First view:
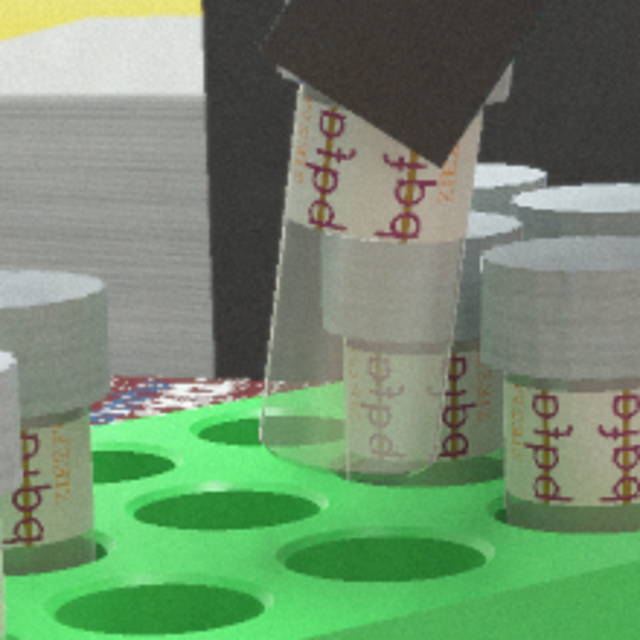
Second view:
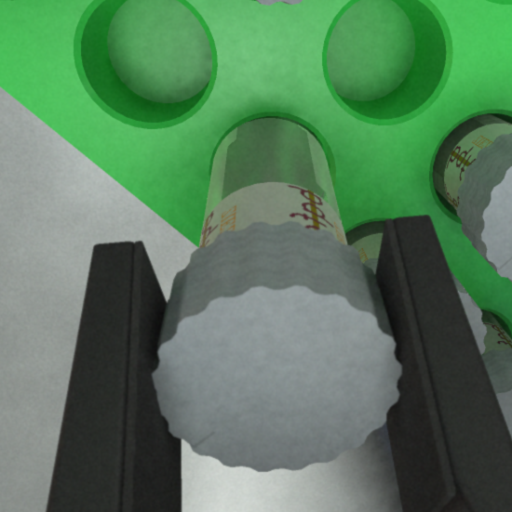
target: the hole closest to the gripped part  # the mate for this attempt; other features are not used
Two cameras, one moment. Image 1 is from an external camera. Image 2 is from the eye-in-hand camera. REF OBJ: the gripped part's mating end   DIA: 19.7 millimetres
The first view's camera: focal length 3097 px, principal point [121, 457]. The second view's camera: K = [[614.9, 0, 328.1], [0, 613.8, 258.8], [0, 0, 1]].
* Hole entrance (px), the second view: [273, 175]
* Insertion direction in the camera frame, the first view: [0.04, 0.97, 0.22]
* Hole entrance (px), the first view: [385, 553]
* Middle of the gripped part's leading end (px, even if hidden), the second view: [270, 171]
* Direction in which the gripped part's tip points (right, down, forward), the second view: [-0.10, -0.52, 0.85]
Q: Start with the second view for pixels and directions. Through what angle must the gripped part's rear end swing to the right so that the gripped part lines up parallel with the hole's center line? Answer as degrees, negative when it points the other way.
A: 1.6
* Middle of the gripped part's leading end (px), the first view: [346, 454]
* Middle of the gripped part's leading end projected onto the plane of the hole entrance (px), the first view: [349, 554]
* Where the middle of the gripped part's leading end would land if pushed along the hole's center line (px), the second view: [268, 155]
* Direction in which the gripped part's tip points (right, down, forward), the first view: [-0.10, 0.96, 0.28]
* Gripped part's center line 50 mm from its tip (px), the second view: [278, 364]
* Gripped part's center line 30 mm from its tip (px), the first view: [379, 187]
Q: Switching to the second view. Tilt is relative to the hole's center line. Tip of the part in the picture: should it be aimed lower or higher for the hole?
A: lower
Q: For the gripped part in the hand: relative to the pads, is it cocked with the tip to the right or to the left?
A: Right
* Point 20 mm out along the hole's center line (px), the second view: [278, 208]
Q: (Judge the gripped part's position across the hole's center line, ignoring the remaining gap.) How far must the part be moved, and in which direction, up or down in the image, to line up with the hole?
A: 3.9 mm down
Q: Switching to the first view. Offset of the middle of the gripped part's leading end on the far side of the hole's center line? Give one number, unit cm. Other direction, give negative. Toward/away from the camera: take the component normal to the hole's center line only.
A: -0.04
